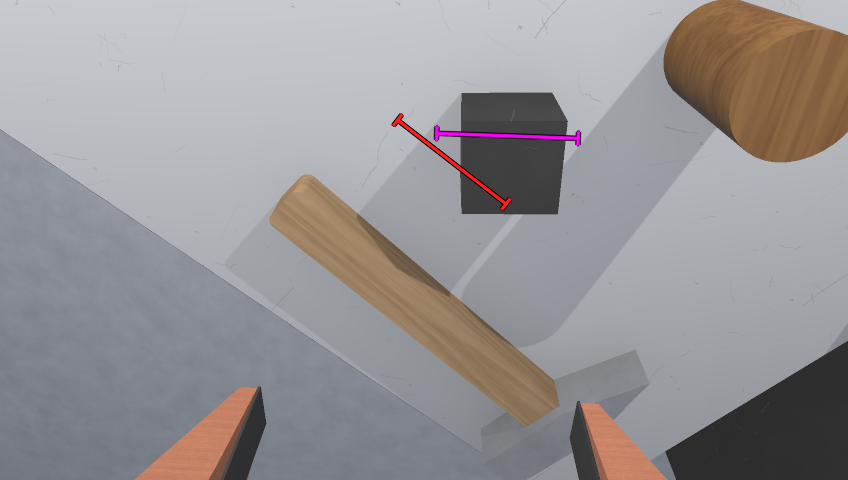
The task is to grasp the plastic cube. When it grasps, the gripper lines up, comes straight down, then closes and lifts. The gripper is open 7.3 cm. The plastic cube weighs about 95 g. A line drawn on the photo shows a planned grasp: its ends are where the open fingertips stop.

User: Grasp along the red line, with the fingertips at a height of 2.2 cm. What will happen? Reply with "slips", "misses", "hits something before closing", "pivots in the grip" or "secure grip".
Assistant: hits something before closing
